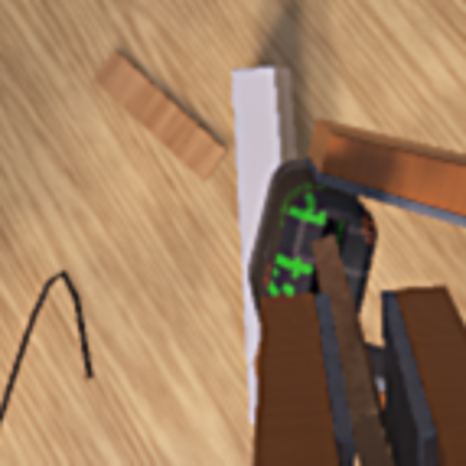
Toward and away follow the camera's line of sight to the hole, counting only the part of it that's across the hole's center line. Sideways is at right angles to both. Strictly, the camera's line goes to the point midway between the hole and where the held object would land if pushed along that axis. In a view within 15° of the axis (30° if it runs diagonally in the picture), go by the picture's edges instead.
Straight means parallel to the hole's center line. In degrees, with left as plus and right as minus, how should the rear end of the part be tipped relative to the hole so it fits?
-5.3°

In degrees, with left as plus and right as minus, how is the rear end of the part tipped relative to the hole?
+5.3°

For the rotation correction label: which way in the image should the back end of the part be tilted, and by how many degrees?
Right, 5.3°

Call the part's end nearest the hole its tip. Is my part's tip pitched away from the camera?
No.

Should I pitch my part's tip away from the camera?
Yes.

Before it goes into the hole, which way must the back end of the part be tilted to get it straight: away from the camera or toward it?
The back end must be tilted 2.9° toward the camera.

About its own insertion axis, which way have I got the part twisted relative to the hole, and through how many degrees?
Counterclockwise, through 33.8 degrees.

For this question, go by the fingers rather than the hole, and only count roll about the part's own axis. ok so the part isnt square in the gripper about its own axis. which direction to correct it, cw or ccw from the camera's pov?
cw
